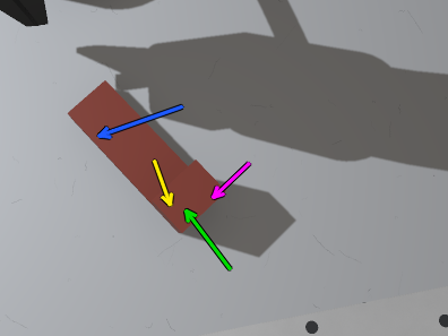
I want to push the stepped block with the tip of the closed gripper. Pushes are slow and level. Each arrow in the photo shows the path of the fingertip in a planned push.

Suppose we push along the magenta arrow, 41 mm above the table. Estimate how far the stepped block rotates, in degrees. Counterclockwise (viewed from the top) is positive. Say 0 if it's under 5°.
-13
